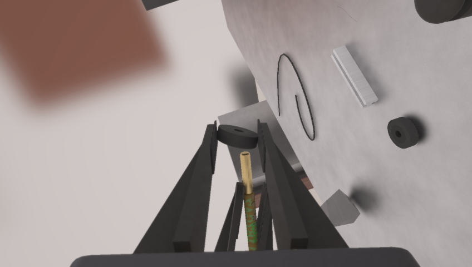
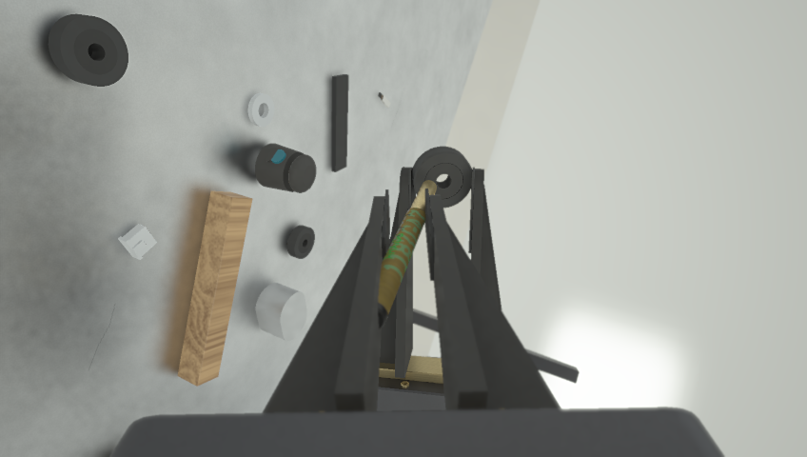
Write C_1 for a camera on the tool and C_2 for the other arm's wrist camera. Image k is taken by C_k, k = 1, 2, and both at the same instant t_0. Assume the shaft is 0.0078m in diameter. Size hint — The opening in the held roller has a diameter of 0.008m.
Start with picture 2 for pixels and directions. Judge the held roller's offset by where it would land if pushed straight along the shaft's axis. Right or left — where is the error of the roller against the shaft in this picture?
Right

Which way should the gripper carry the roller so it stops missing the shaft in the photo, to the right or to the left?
It should carry it to the left.

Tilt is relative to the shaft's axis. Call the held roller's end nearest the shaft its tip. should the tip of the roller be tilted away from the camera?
yes
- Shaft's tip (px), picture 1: (244, 152)
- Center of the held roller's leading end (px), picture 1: (235, 142)
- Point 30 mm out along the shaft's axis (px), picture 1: (241, 114)
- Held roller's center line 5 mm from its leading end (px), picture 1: (237, 136)
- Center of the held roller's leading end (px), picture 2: (443, 181)
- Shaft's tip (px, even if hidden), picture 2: (429, 186)
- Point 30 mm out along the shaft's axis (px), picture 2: (438, 165)
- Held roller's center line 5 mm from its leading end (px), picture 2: (442, 177)
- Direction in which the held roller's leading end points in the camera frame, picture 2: [0.11, 0.47, -0.88]
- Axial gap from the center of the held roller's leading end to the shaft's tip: 9 mm
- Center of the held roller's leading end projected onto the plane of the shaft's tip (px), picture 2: (441, 188)
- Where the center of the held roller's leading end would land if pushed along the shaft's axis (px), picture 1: (237, 153)

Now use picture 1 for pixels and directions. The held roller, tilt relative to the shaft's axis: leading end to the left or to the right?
Left
